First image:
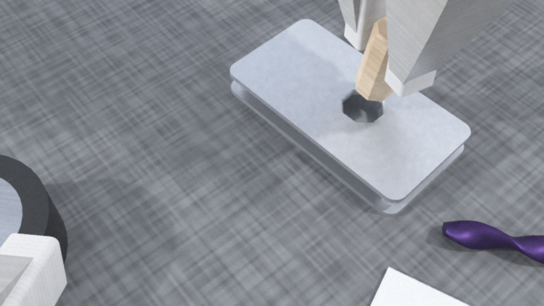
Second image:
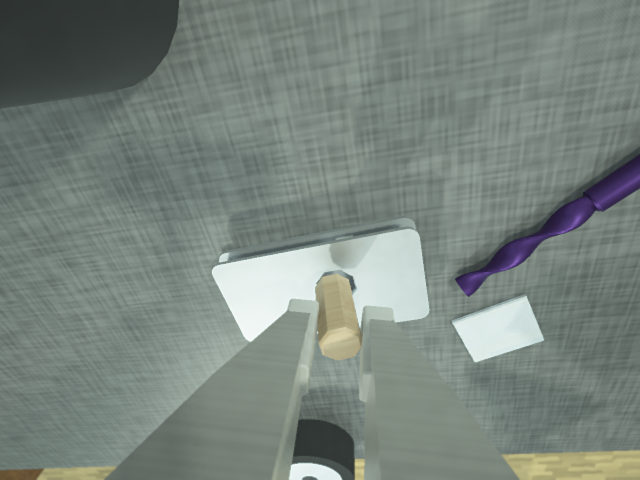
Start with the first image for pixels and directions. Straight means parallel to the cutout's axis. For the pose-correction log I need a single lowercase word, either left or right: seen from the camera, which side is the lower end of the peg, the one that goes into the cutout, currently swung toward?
left
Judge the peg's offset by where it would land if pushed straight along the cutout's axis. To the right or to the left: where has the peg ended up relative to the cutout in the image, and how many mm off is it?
To the right, 2.2 mm
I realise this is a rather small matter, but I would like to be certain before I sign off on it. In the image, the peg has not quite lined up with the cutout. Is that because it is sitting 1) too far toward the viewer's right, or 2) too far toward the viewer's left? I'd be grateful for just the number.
1
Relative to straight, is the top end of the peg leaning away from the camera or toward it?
It leans 4 degrees toward the camera.
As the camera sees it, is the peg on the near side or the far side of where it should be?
the far side
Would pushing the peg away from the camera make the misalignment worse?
Yes
